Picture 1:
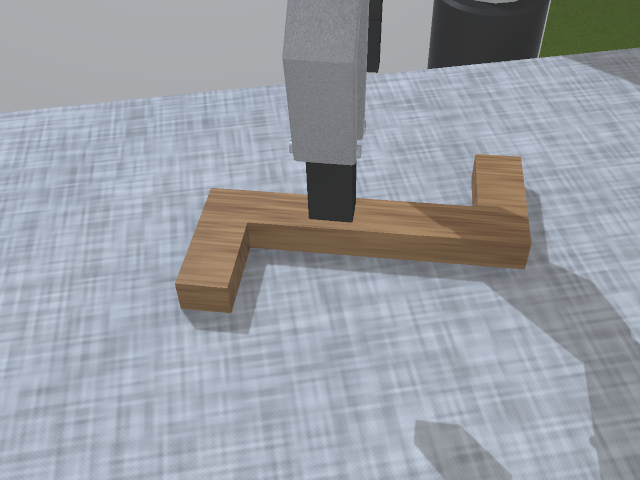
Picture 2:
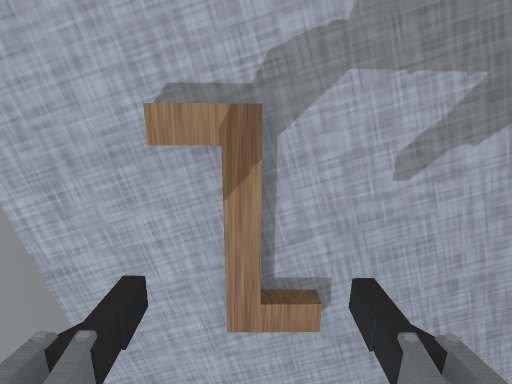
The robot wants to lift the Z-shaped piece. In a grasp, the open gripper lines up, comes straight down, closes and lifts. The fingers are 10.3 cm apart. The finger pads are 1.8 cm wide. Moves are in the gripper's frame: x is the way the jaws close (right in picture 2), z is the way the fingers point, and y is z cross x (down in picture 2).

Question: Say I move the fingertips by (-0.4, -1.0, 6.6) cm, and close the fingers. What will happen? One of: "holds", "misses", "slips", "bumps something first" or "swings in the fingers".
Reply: holds

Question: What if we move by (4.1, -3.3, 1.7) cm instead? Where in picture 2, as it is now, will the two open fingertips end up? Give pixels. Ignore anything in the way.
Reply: (231, 218) and (424, 221)
